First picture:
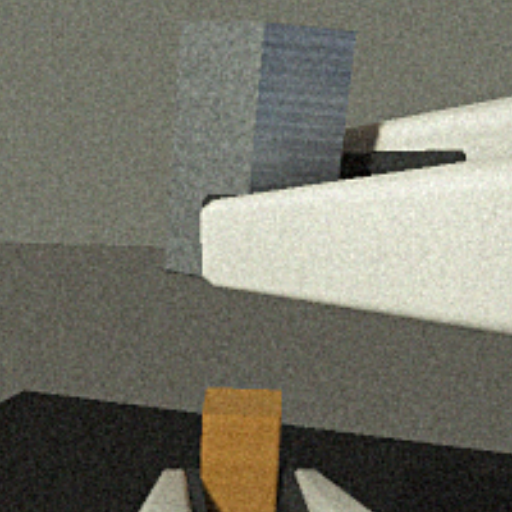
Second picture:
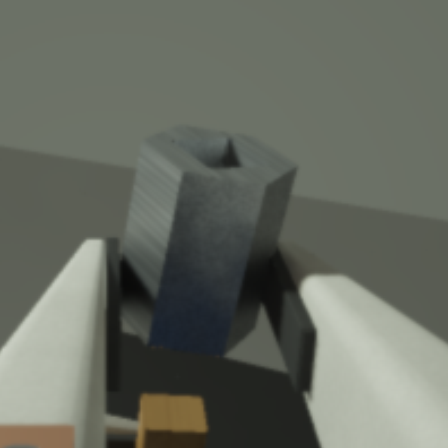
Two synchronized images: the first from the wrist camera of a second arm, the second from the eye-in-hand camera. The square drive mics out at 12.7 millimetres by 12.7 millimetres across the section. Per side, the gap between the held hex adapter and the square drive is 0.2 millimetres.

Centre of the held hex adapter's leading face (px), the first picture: (247, 272)
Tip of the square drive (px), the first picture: (242, 401)
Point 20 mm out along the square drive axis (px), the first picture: (247, 280)
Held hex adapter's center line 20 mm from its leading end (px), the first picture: (260, 136)
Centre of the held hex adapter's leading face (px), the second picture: (183, 318)
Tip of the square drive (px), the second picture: (173, 412)
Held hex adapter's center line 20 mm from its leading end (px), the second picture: (204, 225)
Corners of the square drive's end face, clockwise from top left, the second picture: (140, 393), (201, 397), (207, 432), (143, 429)
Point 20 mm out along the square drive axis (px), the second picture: (182, 325)
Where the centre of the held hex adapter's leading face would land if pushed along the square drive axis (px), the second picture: (173, 412)
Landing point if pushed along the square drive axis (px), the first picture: (242, 401)
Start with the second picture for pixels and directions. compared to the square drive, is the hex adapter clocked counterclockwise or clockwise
counterclockwise
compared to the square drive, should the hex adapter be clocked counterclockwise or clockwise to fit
clockwise
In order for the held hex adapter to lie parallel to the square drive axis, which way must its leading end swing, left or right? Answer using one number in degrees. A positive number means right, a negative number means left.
6
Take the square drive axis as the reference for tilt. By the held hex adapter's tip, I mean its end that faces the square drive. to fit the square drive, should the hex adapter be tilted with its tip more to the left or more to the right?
right
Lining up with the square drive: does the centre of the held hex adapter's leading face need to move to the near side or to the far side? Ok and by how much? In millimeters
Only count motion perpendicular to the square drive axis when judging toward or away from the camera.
0.1 mm to the near side
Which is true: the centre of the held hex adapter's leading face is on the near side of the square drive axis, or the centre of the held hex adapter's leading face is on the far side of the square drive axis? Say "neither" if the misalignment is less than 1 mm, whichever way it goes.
neither
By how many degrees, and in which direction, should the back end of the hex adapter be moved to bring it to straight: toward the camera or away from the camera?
3°, away from the camera
